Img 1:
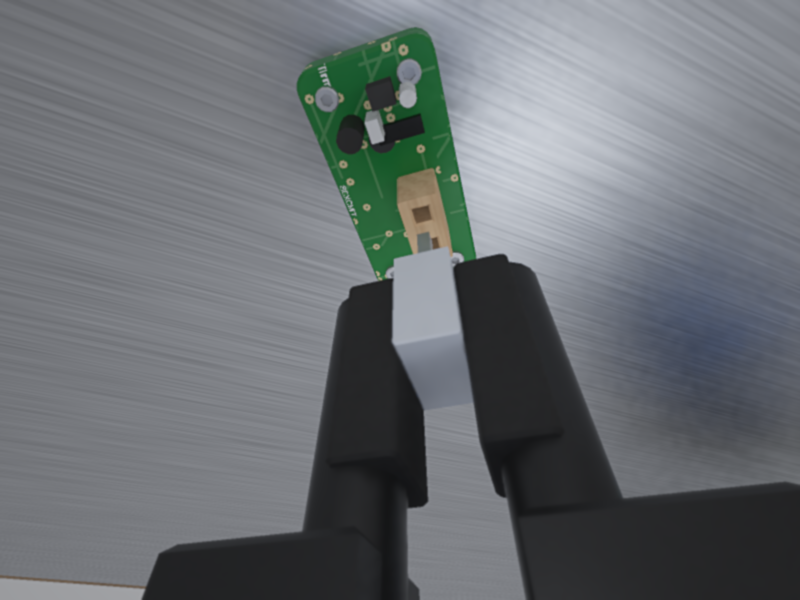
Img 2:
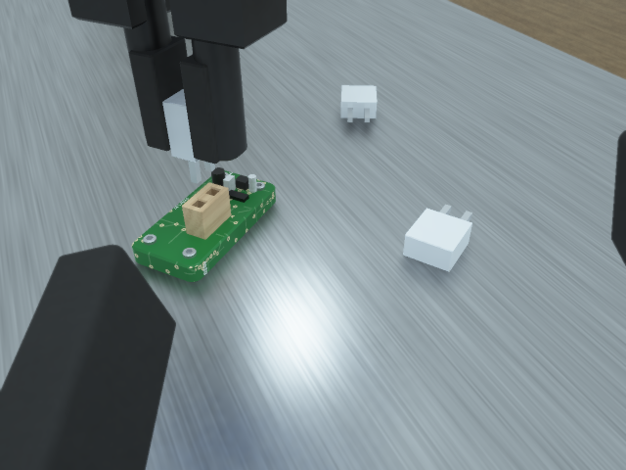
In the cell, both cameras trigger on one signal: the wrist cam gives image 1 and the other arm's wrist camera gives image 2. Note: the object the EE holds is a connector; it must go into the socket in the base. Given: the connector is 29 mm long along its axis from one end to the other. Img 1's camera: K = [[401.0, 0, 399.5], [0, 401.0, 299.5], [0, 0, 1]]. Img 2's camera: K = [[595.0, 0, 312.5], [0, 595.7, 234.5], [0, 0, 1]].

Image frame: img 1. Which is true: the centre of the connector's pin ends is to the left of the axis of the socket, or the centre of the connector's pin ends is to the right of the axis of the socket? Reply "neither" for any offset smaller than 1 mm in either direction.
neither
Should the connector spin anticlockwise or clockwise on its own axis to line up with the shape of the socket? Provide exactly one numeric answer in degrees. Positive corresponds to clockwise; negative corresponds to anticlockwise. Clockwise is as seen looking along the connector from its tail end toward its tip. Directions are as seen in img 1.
0
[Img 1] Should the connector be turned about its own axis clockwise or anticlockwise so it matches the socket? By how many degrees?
0°
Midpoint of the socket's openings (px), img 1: x=426, y=231
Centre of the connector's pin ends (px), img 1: x=429, y=254
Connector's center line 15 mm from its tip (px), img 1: x=434, y=307
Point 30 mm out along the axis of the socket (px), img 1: x=436, y=338
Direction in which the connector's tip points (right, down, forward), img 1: [0.00, -0.68, 0.73]
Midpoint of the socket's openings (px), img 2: x=205, y=196
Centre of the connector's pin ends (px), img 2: x=203, y=175
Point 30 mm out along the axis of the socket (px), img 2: x=194, y=116
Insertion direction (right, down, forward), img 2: [0.00, 0.79, 0.61]
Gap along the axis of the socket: 8.5 mm
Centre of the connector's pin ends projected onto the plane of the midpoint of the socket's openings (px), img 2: x=206, y=196
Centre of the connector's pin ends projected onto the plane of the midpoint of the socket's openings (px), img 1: x=426, y=230
